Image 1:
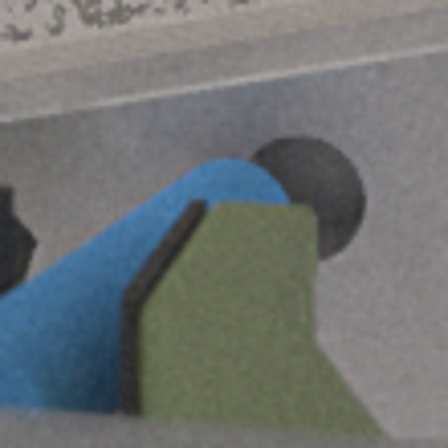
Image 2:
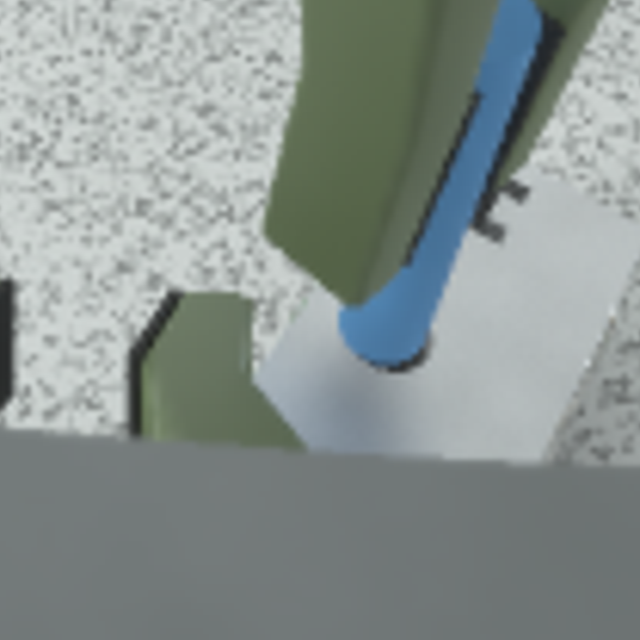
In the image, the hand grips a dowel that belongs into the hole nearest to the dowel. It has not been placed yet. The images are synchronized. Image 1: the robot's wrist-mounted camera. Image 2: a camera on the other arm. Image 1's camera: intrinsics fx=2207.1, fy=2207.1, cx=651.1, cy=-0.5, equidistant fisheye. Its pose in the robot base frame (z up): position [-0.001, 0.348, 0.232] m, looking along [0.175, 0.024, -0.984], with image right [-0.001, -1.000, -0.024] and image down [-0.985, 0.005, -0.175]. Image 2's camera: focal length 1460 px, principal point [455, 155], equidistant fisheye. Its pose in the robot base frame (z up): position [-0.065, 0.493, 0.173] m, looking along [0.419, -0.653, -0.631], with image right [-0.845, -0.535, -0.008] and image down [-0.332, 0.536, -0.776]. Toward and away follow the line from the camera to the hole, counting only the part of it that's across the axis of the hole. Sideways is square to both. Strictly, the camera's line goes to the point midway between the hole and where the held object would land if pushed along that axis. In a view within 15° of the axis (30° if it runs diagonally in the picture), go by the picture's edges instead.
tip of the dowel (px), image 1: [231, 222]
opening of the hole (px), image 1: [300, 200]
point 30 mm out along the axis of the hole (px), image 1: [252, 289]
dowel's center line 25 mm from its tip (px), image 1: [138, 295]
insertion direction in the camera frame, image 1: [-0.03, -0.14, 0.99]
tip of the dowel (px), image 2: [383, 323]
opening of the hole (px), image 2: [389, 333]
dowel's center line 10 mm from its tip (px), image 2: [396, 282]
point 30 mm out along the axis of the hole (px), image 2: [453, 187]
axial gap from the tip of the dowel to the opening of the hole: 7.7 mm
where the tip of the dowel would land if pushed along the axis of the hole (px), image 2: [368, 357]
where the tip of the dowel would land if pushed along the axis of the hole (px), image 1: [245, 201]

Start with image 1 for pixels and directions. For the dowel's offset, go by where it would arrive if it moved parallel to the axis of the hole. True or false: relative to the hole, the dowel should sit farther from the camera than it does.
False

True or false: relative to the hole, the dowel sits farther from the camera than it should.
True

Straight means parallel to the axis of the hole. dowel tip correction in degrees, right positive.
-7.1

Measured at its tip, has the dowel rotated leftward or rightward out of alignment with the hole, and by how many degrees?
Rightward, 7.1°

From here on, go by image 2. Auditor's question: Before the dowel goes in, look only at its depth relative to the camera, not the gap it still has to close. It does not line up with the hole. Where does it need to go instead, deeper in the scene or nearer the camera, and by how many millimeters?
Deeper in the scene, 5.0 mm

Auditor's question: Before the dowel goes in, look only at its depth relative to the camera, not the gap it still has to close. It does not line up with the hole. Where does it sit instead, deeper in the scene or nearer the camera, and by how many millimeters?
Nearer the camera, 5.0 mm
